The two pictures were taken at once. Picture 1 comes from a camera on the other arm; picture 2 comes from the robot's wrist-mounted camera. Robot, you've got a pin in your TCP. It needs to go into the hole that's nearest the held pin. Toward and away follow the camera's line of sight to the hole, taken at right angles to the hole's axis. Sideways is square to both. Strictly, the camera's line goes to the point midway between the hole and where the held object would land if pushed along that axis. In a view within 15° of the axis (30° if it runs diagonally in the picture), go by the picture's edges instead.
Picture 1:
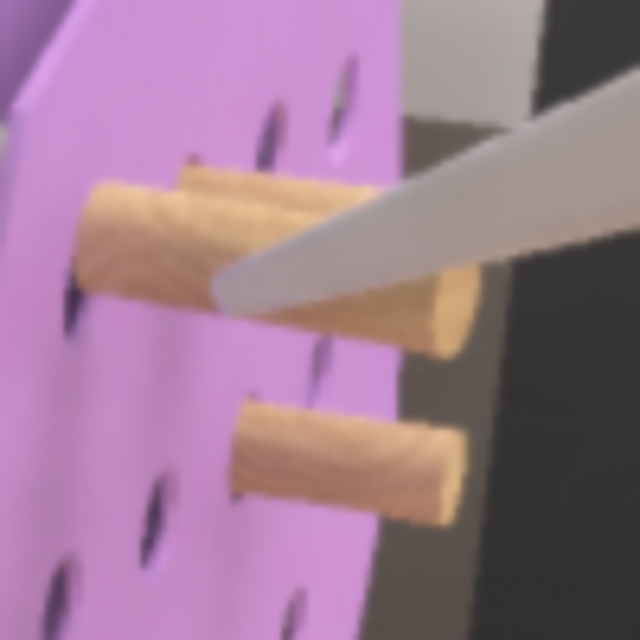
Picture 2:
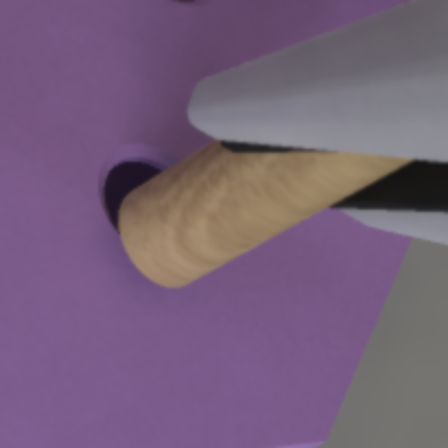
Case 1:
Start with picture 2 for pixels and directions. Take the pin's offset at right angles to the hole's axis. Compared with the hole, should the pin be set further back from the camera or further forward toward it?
Further back
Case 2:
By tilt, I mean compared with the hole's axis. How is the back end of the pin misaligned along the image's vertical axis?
Tilted down
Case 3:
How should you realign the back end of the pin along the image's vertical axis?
Tilt it up
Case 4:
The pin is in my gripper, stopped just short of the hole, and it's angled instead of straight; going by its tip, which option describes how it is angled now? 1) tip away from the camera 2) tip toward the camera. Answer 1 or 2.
2
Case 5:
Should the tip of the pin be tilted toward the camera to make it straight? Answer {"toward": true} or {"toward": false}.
{"toward": false}
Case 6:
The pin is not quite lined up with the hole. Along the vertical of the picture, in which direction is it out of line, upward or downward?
Downward
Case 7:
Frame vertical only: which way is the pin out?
Toward the bottom
